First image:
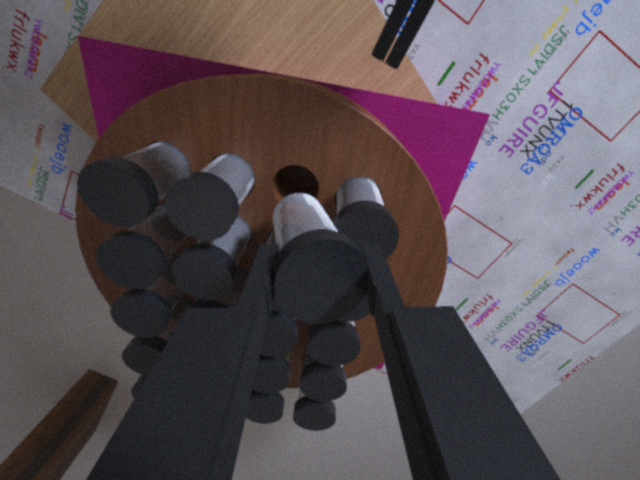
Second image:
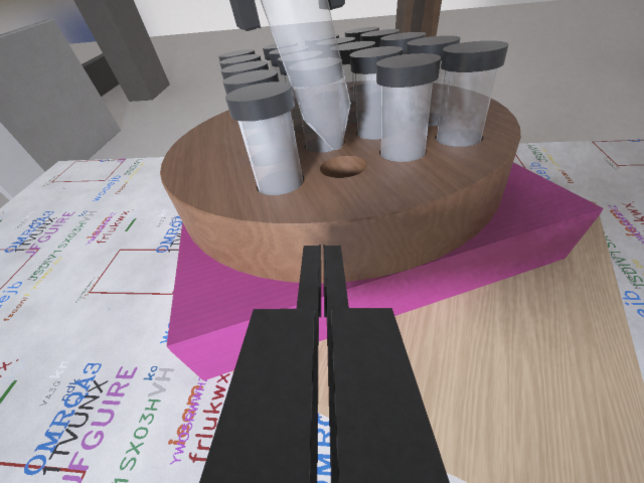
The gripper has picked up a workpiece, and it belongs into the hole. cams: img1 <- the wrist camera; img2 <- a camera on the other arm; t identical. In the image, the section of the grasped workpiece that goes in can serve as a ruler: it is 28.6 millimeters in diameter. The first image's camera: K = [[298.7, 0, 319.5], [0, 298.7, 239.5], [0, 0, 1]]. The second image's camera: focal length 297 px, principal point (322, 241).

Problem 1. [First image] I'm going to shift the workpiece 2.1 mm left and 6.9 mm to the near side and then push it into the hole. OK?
No. Swing the workpiece's rear end 11° left and 10° to the far side, pivoting on its leading end. Then make that move, and guide it straight in.
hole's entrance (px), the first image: (295, 187)
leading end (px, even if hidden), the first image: (293, 204)
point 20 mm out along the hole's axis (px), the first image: (291, 199)
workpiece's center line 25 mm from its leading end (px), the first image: (298, 217)
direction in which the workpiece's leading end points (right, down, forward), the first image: [-0.19, -0.40, 0.90]
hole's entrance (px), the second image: (343, 166)
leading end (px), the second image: (336, 146)
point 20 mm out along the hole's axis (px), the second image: (340, 135)
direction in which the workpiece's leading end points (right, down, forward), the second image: [0.28, 0.59, 0.76]
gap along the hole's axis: 11.0 mm
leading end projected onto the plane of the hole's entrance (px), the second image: (338, 162)
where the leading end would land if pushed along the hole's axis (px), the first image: (295, 198)
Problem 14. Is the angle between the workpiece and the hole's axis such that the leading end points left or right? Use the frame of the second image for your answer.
right
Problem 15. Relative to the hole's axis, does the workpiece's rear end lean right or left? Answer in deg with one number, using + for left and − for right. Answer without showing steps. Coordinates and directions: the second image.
+9
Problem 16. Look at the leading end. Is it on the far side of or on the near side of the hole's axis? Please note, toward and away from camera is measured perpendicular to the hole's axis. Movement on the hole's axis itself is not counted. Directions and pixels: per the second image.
far side
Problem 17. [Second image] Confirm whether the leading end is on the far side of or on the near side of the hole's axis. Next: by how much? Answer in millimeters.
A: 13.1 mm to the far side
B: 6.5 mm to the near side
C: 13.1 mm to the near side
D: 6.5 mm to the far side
D
